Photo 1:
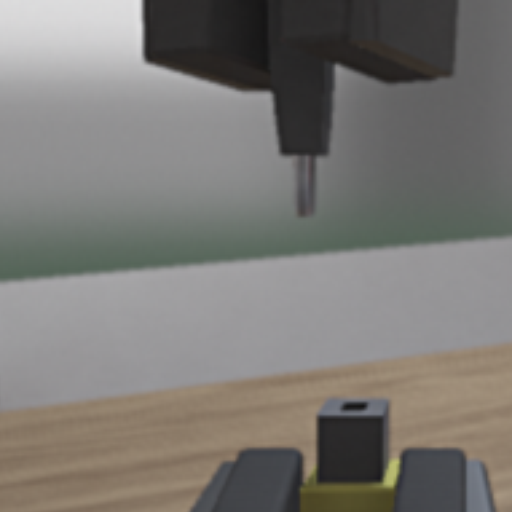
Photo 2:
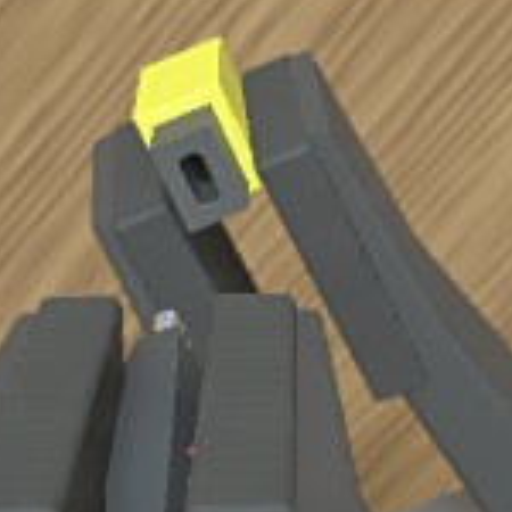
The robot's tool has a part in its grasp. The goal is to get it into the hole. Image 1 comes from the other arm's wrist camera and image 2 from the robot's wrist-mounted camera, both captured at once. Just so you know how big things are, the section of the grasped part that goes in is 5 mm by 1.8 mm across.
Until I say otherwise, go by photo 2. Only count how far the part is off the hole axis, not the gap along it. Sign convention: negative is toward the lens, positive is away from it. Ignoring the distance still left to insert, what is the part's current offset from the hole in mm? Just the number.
6.4
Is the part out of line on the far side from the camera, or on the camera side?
On the far side from the camera, 6.4 mm.
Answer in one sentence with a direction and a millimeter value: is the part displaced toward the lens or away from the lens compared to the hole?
It is displaced 6.4 mm away from the lens.
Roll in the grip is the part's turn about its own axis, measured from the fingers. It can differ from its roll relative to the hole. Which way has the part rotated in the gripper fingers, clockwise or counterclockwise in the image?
Counterclockwise
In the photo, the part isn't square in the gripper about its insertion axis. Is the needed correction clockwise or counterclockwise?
Clockwise
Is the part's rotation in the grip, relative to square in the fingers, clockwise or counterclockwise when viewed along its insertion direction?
Counterclockwise
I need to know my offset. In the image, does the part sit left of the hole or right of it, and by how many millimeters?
Left of it, 1.4 mm
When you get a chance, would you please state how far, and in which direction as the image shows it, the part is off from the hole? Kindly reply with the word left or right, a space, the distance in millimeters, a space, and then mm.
left 1.4 mm
